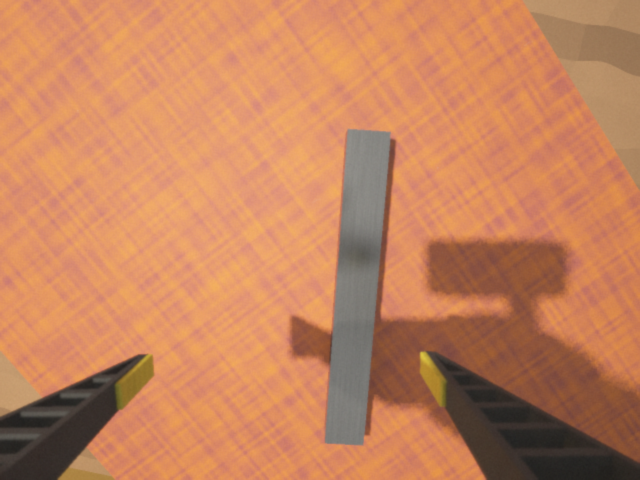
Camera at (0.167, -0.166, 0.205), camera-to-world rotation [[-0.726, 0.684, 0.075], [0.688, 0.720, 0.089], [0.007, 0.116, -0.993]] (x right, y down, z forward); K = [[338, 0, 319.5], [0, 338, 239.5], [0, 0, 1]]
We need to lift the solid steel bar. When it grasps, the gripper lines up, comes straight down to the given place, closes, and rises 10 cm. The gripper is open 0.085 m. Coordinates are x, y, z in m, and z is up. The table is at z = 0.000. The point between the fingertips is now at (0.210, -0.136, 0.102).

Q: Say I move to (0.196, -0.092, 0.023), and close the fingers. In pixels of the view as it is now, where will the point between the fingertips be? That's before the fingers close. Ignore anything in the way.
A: (371, 333)

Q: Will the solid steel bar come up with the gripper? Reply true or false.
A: false

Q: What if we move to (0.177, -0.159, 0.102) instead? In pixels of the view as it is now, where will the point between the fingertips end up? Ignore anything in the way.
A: (309, 240)

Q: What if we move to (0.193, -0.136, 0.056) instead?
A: (322, 290)

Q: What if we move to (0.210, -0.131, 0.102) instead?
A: (296, 372)

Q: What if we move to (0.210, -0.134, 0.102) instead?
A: (289, 365)

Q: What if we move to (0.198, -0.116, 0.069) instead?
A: (346, 339)

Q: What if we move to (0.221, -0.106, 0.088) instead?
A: (325, 420)

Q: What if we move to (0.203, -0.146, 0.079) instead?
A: (285, 305)
